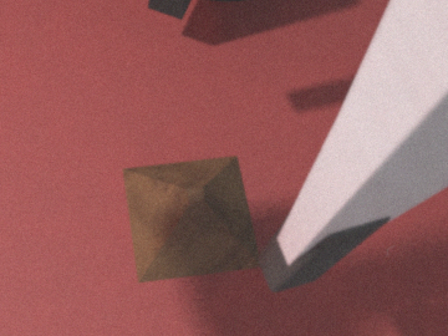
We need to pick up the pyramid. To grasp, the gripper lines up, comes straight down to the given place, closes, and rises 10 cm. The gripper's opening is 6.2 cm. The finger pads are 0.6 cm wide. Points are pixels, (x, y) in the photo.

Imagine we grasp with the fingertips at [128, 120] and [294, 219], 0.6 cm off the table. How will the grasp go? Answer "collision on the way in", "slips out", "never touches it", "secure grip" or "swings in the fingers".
slips out
